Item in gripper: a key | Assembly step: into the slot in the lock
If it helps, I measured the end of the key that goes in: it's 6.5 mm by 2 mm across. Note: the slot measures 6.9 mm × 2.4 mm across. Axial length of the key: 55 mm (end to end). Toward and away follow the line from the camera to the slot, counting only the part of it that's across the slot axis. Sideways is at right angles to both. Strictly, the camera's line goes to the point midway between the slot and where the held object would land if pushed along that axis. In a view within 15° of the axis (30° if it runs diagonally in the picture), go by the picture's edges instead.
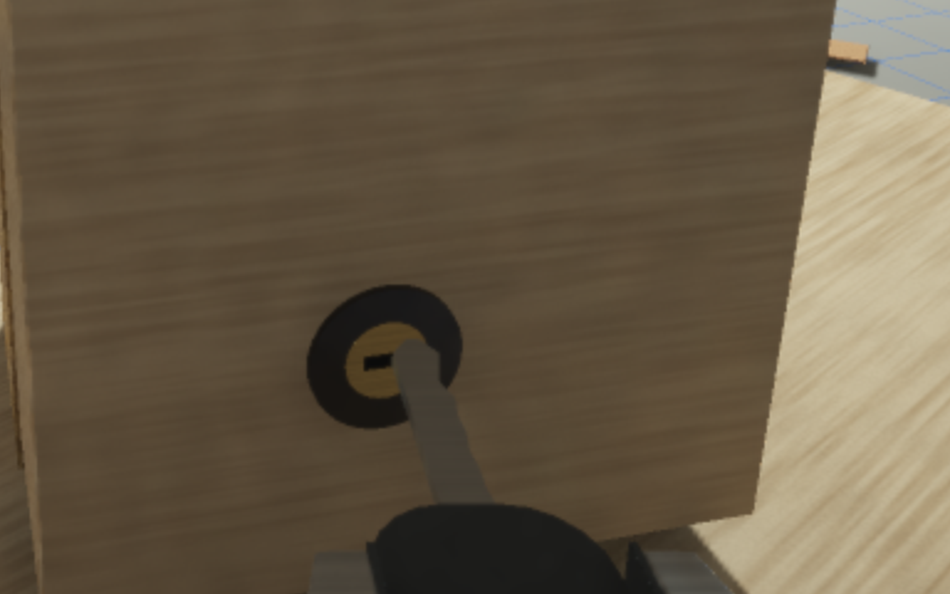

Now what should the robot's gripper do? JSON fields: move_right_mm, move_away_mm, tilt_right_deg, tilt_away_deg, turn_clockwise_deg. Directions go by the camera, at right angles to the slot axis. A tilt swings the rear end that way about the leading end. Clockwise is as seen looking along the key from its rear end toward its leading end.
{"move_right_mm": -4.1, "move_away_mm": 7.2, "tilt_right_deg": 9, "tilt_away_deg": 6, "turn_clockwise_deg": -1}
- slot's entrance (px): (386, 360)
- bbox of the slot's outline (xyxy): [363, 350, 409, 371]
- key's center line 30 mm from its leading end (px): (469, 513)
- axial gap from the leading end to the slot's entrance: 8 mm
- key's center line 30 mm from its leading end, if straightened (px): (520, 510)
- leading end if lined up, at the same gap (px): (409, 397)
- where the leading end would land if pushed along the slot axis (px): (389, 310)
